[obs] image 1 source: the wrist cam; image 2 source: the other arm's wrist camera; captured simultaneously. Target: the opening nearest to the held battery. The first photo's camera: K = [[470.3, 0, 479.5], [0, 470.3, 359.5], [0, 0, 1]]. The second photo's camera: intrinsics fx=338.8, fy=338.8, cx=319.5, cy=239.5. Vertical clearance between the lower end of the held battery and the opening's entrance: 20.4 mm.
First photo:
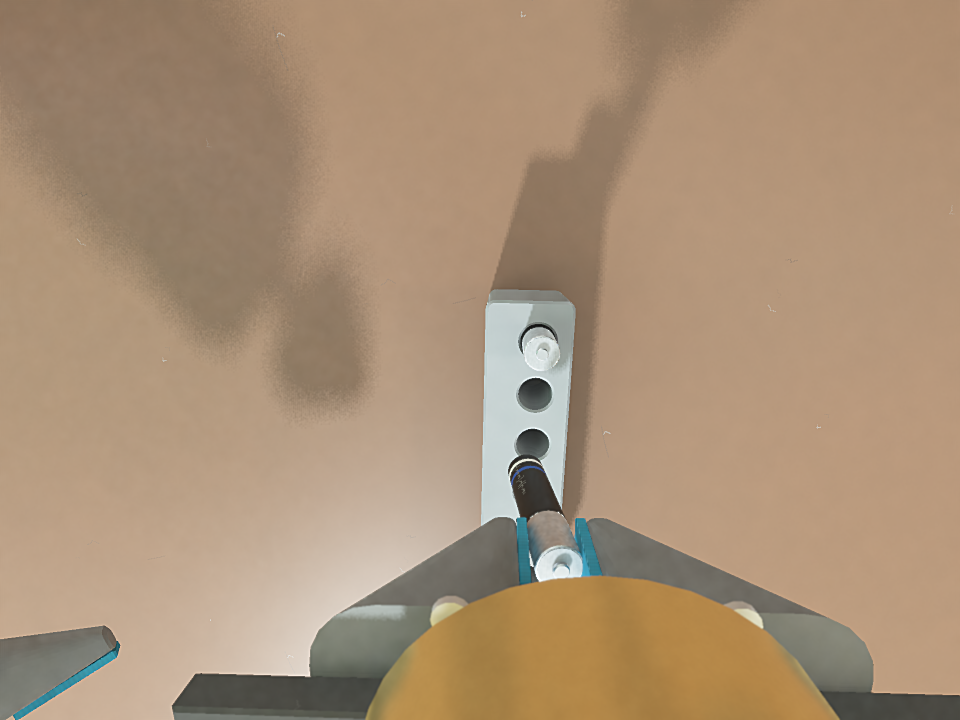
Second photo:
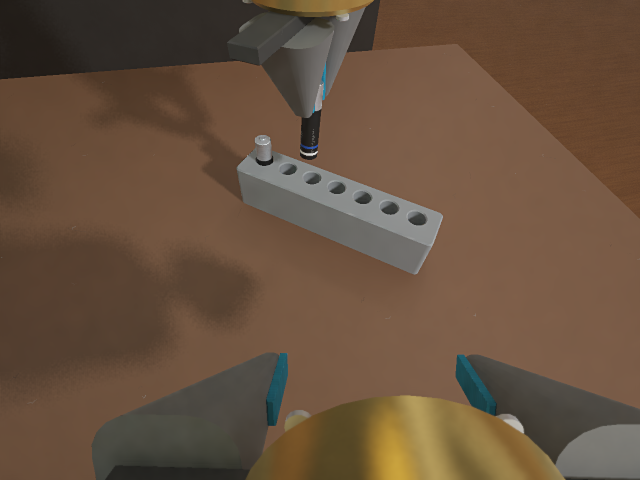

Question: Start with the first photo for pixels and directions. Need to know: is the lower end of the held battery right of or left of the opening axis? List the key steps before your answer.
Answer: Tip at (525, 470), opening at (532, 444)
Gap along the axis ≈ 20.4 mm
Pushed straight in, it lands at (522, 441)
Its miss has a component of 9.7 px left
Scale that way ≈ 2.94 px/mm
Offset = 9.7 / 2.94 = 3.3 mm
Final answer: Left
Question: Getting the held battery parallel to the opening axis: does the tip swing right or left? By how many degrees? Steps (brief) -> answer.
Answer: Tip at (525, 470)
30 mm back along its center line: (546, 529)
If it were straight, that would be at (530, 530)
The difference has a component of 15.6 px right
At about 4.23 px/mm, that's 15.6 / 4.23 = 3.7 mm
Its rear end leans asin(3.7 / 30) = 7° that way, so its tip points left
Final answer: Right, 7°
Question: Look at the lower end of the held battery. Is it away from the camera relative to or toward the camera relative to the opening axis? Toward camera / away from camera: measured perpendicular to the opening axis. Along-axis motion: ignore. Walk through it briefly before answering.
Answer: The first photo: tip at (525, 470), opening at (532, 444)
The second photo: tip at (308, 155), opening at (311, 177)
Let g be the gap along the axis, d the offset away from the first photo's camera, and s the offset to the right in the first photo
s ≈ -3.3 mm
In the first photo it looks 7.1 mm out along the axis: 0.42 g + 0.91 d + 0.02 s = 7.1
In the second photo it looks 13.0 mm out along the axis: 0.73 g - 0.2 d + 0.65 s = 13.0
Solving: g = 20.3 mm, d = -1.5 mm
Final answer: Toward
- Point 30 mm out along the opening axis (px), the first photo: (539, 490)
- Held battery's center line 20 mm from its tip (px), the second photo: (310, 124)
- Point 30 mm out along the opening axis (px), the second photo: (313, 139)
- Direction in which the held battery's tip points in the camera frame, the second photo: [-0.09, 0.68, 0.73]
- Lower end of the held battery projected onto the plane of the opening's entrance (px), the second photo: (307, 180)
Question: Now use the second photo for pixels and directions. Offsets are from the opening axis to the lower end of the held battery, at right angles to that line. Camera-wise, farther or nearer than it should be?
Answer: Nearer
